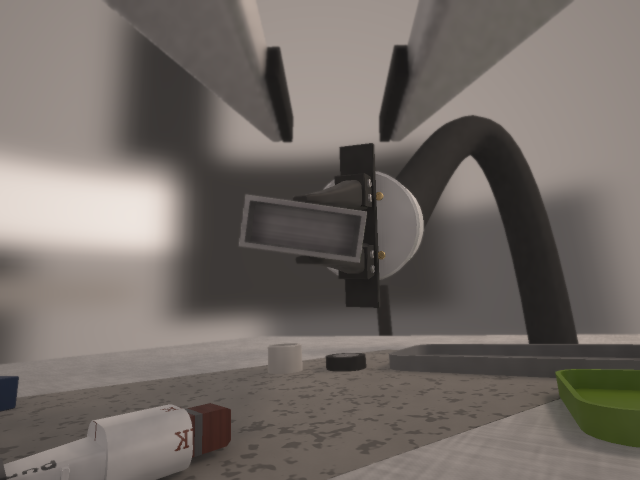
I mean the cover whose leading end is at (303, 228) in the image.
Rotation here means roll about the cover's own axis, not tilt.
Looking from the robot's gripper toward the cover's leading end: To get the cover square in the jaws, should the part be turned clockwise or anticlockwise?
Clockwise
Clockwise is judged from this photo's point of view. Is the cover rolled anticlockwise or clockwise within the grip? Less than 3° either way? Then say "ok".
Clockwise
